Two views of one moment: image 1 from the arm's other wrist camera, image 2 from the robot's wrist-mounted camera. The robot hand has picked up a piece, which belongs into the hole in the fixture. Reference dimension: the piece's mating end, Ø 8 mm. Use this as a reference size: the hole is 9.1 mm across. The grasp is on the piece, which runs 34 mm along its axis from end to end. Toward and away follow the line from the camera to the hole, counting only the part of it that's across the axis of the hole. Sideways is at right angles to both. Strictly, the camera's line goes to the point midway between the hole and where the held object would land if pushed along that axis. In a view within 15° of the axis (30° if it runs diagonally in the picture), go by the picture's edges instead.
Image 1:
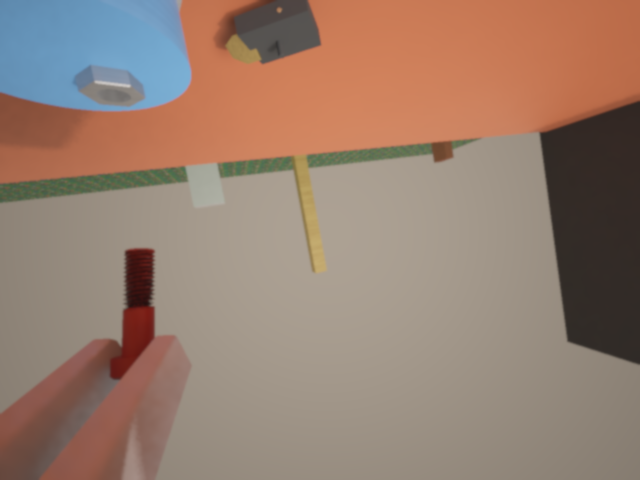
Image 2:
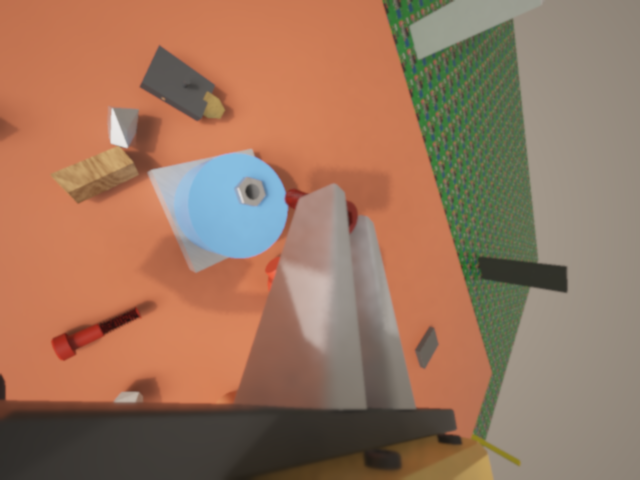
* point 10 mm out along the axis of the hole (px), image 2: (261, 190)

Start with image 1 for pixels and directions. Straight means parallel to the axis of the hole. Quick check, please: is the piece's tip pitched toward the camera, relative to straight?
No
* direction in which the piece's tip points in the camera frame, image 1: [-0.14, -0.97, 0.22]

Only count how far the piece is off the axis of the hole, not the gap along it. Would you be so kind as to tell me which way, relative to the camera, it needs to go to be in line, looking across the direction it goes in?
Away from the camera
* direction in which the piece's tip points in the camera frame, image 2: [-0.57, -0.30, 0.77]
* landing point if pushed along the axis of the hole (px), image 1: (102, 78)
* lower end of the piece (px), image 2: (292, 197)
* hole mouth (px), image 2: (252, 191)
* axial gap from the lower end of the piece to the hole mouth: 51.4 mm
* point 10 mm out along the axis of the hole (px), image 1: (120, 126)

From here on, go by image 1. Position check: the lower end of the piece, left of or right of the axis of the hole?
left
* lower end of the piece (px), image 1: (140, 250)
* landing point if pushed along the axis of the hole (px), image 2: (237, 201)
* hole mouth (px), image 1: (114, 96)

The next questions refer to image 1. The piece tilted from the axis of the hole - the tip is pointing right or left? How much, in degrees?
right, 10°

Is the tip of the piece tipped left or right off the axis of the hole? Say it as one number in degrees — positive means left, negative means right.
-10
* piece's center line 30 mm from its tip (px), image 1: (138, 356)

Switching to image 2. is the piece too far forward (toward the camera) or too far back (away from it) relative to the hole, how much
too far forward, 9.7 mm

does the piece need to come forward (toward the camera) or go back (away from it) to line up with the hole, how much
back, 9.7 mm
